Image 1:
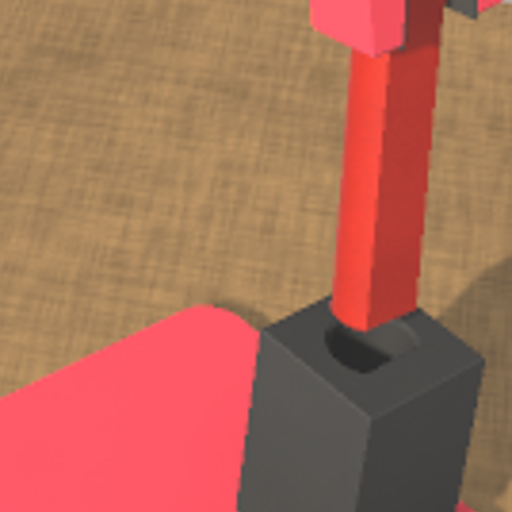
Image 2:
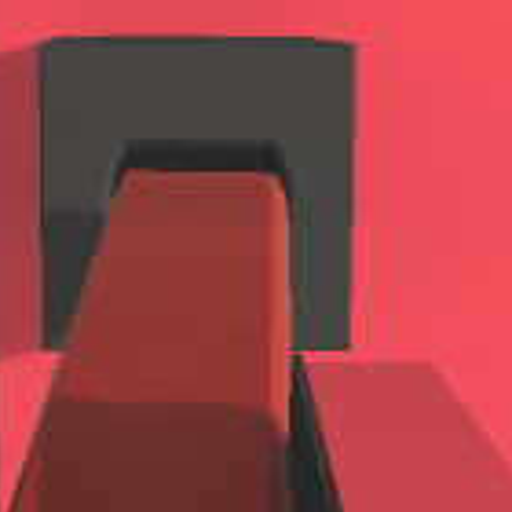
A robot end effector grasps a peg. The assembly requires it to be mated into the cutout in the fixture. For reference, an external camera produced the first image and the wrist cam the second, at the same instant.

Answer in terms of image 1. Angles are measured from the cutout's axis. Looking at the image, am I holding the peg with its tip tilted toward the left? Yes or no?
No
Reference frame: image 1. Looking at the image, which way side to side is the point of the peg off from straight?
Right
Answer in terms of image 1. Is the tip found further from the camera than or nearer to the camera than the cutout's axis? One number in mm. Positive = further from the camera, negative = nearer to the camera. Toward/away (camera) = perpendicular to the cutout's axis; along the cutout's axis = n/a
0.6
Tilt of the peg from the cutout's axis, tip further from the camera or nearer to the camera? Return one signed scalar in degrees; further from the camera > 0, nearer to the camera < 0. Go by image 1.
-9.5
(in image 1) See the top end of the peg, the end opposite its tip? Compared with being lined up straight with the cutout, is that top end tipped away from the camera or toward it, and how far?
Away from the camera, 9.5 degrees.
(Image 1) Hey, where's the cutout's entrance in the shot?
(373, 342)
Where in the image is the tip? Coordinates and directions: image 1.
(373, 314)
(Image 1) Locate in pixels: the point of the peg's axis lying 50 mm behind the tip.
(394, 62)
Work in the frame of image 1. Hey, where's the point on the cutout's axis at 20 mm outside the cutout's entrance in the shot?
(387, 256)
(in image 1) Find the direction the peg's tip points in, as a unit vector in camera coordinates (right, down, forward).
[-0.05, 0.93, 0.37]
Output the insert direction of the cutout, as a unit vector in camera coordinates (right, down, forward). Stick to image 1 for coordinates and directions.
[-0.09, 0.85, 0.52]
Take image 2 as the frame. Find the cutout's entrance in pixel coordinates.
(198, 198)
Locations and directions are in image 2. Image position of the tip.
(200, 216)
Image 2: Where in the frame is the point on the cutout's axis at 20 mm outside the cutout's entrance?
(207, 226)
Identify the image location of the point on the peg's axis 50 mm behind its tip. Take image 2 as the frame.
(164, 444)
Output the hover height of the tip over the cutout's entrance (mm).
6.0 mm
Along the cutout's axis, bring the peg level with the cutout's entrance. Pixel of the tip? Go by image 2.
(198, 208)
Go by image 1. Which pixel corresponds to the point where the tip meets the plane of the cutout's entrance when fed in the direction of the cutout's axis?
(369, 340)
